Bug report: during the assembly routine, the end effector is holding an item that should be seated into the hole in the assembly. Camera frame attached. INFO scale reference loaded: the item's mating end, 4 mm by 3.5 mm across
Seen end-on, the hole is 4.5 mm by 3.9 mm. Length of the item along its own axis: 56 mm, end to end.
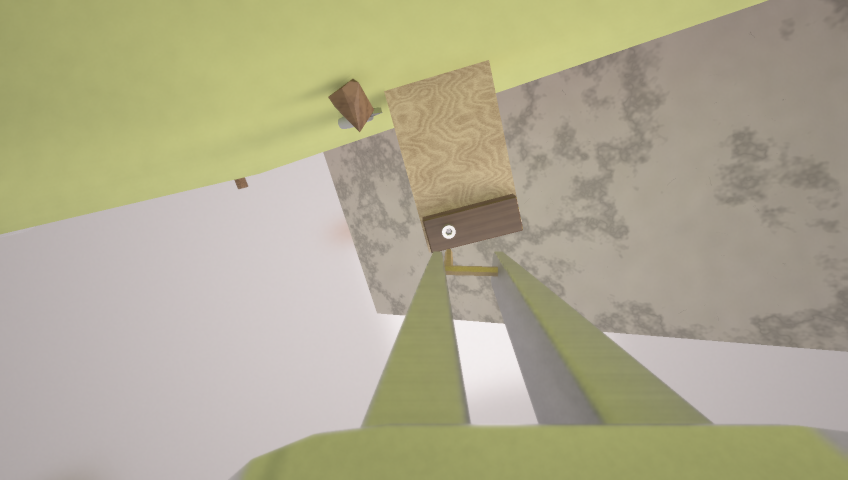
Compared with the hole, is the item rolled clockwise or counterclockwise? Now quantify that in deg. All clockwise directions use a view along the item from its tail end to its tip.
Hard to tell from this view: probably between 35° clockwise and 7° counterclockwise. I'd look again from closer, or from another side.
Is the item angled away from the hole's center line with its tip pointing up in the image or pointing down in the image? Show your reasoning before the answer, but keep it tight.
Tip at (448, 252)
50 mm back along its center line: (448, 268)
If it were straight, that would be at (454, 288)
The difference has a component of 19.8 px up in the image
At about 2.3 px/mm, that's 19.8 / 2.3 = 8.6 mm
Its tail end leans asin(8.6 / 50) = 10° that way, so its tip points down in the image
Answer: Down
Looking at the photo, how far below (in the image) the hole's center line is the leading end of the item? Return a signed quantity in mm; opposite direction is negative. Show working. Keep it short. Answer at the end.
Tip at (448, 252), hole at (448, 232)
Gap along the axis ≈ 51.8 mm
Pushed straight in, it lands at (445, 229)
Its miss has a component of 2.4 px up in the image
Scale that way ≈ 1.41 px/mm
Offset = 2.4 / 1.41 = 1.7 mm
Answer: -1.7
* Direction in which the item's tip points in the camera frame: [0.07, -0.10, 0.99]
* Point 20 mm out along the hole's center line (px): (450, 239)
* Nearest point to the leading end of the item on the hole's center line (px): (453, 255)
